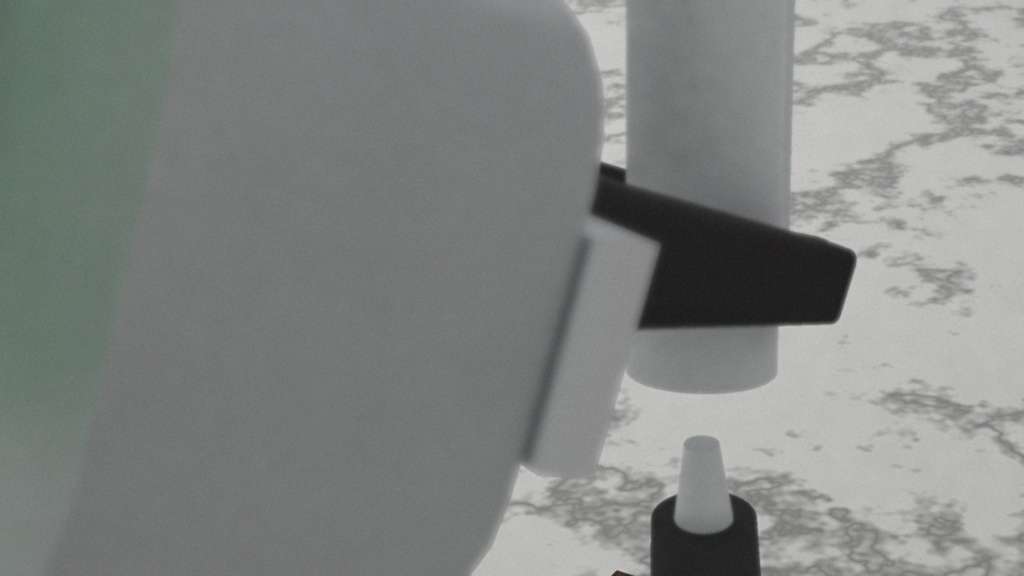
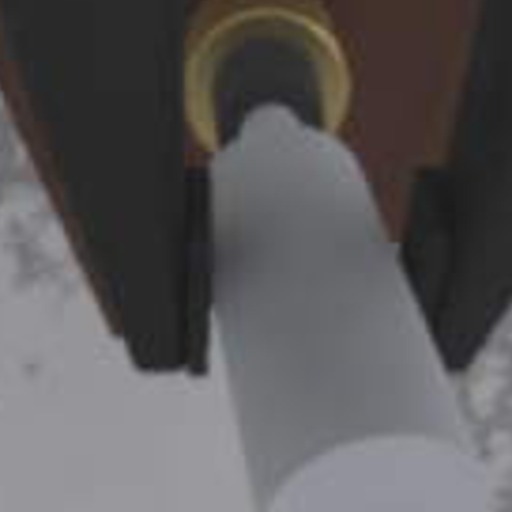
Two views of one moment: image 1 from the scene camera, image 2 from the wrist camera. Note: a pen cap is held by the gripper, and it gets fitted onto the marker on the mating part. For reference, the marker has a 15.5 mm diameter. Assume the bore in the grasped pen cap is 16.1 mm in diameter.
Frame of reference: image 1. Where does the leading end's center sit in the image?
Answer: x=701, y=372
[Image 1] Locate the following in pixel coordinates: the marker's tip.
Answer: x=701, y=444
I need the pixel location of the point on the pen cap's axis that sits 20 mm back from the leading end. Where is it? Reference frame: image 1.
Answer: x=703, y=218
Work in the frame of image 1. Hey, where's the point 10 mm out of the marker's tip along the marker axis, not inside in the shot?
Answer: x=699, y=375
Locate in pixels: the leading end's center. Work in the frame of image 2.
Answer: x=279, y=202
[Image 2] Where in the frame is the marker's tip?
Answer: x=275, y=166
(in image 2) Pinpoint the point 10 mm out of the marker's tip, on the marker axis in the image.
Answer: x=279, y=198
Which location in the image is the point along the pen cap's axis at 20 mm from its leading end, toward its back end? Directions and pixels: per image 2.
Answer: x=311, y=306
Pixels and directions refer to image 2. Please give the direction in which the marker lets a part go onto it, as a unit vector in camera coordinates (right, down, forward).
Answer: [0.02, -0.51, 0.86]
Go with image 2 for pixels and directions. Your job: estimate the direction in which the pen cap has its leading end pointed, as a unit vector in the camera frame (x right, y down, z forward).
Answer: [-0.10, -0.63, 0.77]
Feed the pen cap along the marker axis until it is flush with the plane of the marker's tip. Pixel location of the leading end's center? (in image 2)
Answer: x=275, y=168
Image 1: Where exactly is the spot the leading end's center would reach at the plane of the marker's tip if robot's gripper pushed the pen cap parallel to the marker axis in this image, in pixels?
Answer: x=703, y=443
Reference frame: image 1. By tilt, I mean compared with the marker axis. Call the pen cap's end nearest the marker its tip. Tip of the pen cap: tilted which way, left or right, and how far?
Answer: 2° to the left
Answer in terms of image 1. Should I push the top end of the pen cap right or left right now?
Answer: Left
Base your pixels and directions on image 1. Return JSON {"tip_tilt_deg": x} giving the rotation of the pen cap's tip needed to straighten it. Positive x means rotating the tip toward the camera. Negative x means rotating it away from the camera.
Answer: {"tip_tilt_deg": -11}
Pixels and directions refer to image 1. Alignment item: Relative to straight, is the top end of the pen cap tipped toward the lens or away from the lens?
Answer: The top end is tipped 11° away from the lens.
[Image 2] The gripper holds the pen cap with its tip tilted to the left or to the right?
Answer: The tip is tilted to the left.
